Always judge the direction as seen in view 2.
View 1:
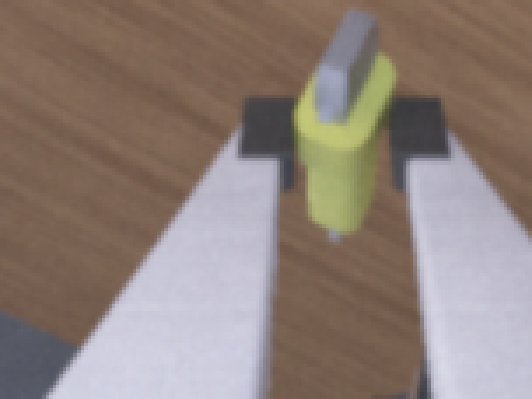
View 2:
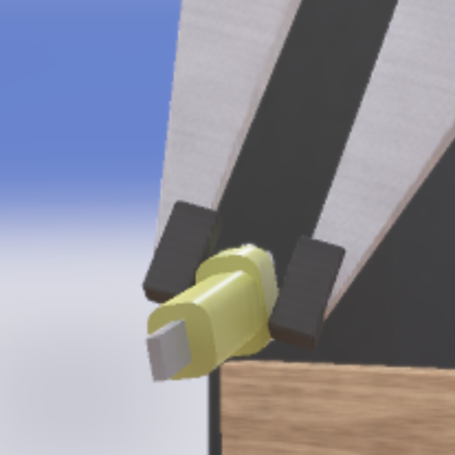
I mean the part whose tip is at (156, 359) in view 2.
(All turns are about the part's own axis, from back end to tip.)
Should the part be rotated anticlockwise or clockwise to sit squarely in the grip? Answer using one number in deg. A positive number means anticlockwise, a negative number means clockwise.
-24
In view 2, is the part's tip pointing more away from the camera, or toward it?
Toward
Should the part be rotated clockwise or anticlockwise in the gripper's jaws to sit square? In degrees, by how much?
Clockwise, 24°
